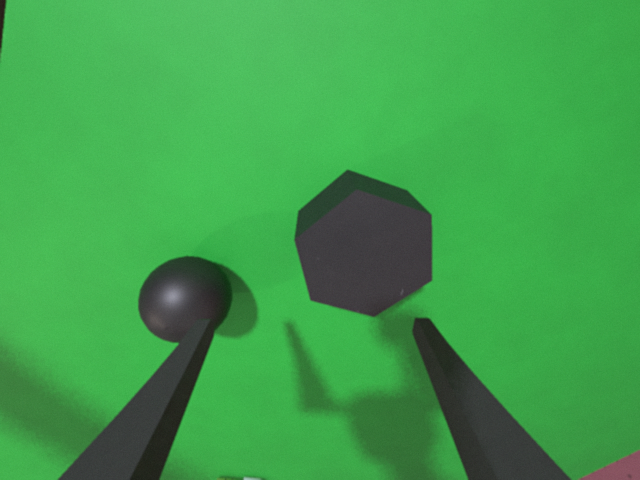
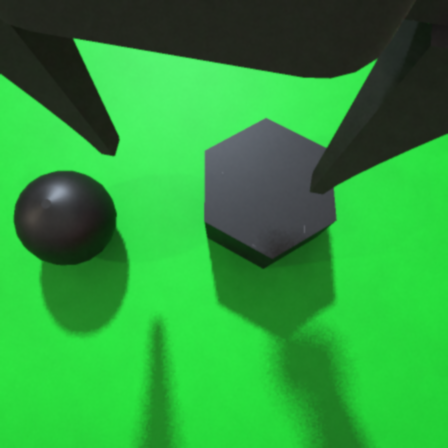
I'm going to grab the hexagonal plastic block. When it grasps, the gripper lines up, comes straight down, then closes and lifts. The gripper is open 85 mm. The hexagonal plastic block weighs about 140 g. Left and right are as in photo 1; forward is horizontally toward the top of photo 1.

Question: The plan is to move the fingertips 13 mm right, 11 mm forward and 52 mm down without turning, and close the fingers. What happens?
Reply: A finger hits the hexagonal plastic block on the way in.

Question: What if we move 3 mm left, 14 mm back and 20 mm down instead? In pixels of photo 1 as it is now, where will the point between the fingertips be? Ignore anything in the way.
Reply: (308, 315)

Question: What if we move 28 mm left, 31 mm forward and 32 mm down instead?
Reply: (253, 228)

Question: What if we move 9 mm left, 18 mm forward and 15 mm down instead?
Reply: (293, 270)

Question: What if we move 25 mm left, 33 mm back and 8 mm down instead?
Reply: (265, 362)

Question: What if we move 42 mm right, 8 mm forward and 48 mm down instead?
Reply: (387, 250)

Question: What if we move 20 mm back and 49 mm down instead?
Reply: (314, 291)

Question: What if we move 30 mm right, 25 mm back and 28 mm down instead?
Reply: (369, 320)

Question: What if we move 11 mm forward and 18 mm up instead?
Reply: (313, 338)
